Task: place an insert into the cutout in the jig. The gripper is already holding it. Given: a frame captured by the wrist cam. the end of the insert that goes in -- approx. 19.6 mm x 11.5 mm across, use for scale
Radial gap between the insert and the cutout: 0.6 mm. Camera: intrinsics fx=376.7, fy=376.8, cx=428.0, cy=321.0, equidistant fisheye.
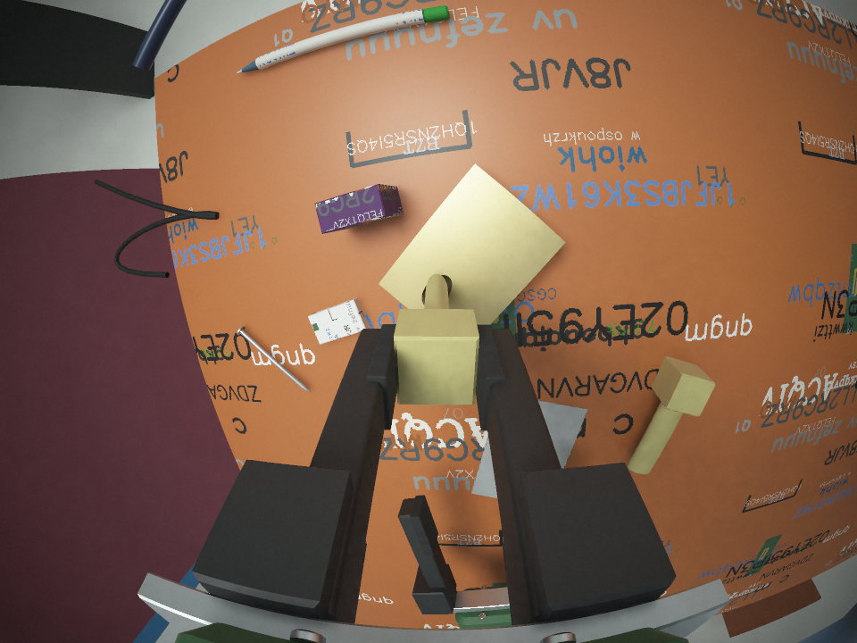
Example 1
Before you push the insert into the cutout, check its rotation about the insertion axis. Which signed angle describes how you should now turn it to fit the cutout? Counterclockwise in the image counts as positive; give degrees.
-38°
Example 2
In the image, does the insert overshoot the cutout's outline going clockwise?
No.
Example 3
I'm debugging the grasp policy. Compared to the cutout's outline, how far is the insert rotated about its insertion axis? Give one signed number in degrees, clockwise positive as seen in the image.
-38°
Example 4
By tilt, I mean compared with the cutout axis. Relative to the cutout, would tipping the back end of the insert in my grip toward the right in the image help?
No
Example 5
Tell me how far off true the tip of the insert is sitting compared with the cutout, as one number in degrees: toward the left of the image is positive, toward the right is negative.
9°
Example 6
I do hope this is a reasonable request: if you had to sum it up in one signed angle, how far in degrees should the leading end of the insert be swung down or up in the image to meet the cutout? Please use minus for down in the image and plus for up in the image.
-7°
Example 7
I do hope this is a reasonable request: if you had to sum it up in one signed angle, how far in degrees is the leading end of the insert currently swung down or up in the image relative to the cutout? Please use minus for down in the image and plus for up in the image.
+7°
